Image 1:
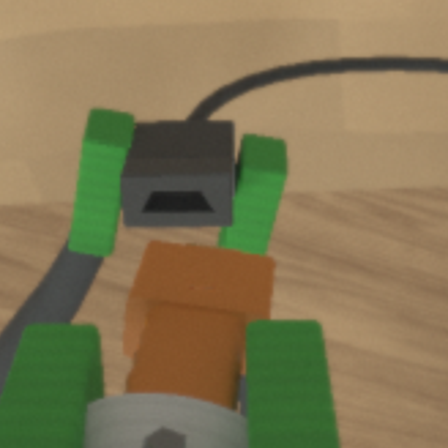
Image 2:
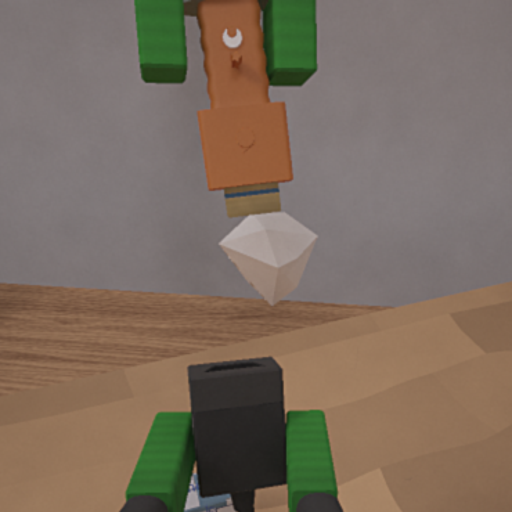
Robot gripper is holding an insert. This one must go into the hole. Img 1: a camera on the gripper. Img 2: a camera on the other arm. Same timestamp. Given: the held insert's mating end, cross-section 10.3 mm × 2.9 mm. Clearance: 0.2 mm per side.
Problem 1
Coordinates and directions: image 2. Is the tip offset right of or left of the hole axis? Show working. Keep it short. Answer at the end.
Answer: Tip at x=254, y=214, hole at x=233, y=366
Gap along the axis ≈ 28.2 mm
Pushed straight in, it lands at x=262, y=355
Its miss has a component of 29.4 px right
Scale that way ≈ 5.05 px/mm
Offset = 29.4 / 5.05 = 5.8 mm
=> right

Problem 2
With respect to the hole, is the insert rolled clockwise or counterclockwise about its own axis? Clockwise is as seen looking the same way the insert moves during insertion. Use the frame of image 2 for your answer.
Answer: clockwise

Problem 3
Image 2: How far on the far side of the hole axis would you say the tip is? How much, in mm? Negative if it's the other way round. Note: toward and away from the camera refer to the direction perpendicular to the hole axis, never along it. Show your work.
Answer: Image 2: tip at x=254, y=214, hole at x=233, y=366
Image 1: tip at x=212, y=255, hole at x=176, y=201
Let g be the gap along the axis, d the offset away from image 2's camera, and s the offset to the right in image 2
s ≈ 5.8 mm
In image 2 it looks 28.8 mm out along the axis: 0.96 g + 0.27 d - 0.01 s = 28.8
In image 1 it looks 6.1 mm out along the axis: 0.43 g - 0.9 d - 0.03 s = 6.1
Solving: g = 28.2 mm, d = 6.5 mm
=> 6.5

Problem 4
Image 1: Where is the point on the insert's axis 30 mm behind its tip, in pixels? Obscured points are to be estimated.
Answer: x=181, y=396

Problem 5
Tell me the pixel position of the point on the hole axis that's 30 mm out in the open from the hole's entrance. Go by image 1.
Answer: x=161, y=300

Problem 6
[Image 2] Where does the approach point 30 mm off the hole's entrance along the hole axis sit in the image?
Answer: x=222, y=205

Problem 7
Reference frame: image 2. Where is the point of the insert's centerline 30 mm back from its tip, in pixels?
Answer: x=232, y=44

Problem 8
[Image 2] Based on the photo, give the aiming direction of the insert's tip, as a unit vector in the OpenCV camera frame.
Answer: [0.12, 0.97, 0.23]

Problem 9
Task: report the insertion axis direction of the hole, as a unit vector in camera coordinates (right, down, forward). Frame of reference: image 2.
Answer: [0.05, 0.98, 0.22]

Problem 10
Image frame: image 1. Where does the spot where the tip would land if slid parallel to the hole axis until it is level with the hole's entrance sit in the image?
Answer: x=218, y=168

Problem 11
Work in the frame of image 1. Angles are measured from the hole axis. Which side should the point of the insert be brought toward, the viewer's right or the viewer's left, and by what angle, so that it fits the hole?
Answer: The viewer's left, 4°

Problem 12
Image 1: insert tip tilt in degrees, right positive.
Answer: 4
